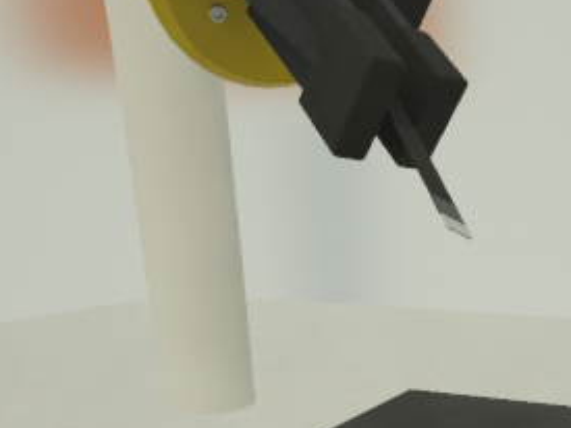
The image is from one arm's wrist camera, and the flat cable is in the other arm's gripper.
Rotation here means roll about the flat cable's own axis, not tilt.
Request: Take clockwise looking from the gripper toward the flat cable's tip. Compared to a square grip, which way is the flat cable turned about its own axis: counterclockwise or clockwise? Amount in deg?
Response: Counterclockwise, 18°
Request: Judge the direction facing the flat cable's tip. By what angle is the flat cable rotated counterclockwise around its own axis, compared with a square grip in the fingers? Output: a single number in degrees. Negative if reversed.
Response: -18
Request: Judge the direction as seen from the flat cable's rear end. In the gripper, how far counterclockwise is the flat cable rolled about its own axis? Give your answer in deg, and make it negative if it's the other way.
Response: +18
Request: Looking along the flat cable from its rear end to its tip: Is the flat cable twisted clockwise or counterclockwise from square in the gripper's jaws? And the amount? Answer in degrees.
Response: Counterclockwise, 18°
